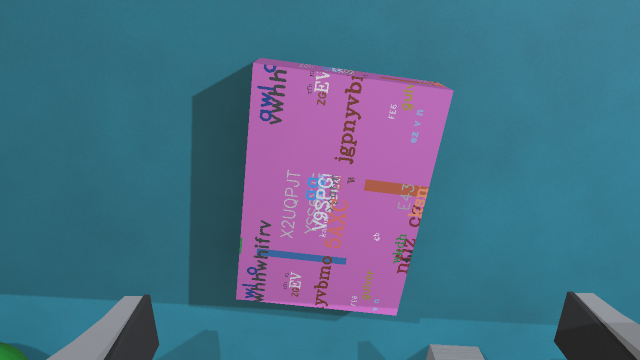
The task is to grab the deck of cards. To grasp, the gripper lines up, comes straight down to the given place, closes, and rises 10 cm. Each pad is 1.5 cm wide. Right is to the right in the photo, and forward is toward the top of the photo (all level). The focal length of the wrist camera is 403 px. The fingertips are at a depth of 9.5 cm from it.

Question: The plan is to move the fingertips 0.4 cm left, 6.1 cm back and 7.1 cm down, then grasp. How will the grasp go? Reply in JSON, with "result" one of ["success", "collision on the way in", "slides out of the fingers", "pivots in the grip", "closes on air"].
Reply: {"result": "closes on air"}
